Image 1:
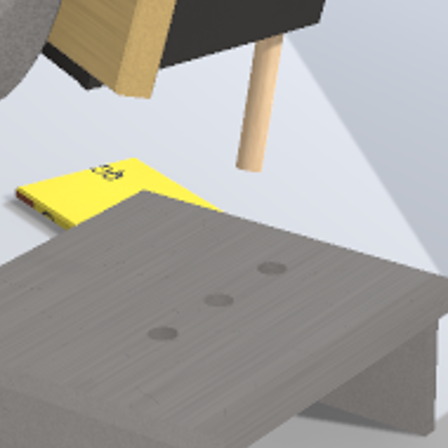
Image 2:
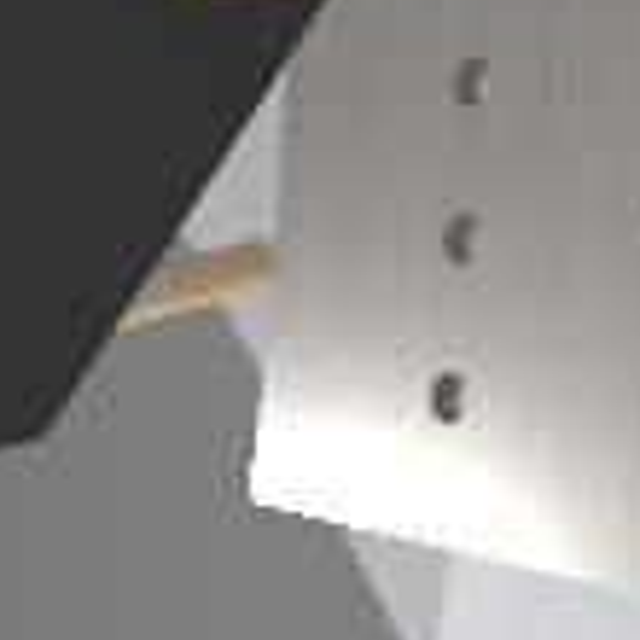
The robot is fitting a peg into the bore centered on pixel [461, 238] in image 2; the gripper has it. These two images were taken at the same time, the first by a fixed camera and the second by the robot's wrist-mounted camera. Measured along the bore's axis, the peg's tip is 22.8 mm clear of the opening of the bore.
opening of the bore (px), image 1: (218, 300)
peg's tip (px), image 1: (248, 169)
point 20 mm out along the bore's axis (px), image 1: (218, 190)
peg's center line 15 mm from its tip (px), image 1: (263, 79)
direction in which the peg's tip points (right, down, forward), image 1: [-0.15, 0.97, 0.20]
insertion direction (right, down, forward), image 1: [0.01, 0.90, 0.44]
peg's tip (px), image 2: (261, 262)
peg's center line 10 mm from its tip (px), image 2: (173, 286)
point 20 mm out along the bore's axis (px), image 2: (308, 212)
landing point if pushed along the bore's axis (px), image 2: (438, 287)
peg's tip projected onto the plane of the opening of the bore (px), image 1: (248, 294)

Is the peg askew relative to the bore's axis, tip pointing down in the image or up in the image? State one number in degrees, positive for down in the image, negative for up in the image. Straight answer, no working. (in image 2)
-17

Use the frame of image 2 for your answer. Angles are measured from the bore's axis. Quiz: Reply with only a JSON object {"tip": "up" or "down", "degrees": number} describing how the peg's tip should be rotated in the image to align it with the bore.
{"tip": "down", "degrees": 17}

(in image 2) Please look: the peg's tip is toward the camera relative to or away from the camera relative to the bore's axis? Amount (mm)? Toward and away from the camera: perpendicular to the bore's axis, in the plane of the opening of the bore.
away, 2.2 mm

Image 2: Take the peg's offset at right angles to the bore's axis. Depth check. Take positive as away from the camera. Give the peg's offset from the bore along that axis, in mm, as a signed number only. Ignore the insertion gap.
+2.2

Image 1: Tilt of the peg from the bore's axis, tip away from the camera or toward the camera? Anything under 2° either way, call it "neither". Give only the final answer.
toward

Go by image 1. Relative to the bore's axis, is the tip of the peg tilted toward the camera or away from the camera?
toward

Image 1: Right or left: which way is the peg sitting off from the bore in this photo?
right

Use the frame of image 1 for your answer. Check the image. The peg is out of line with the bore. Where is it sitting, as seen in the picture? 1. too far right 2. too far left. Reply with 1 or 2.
1
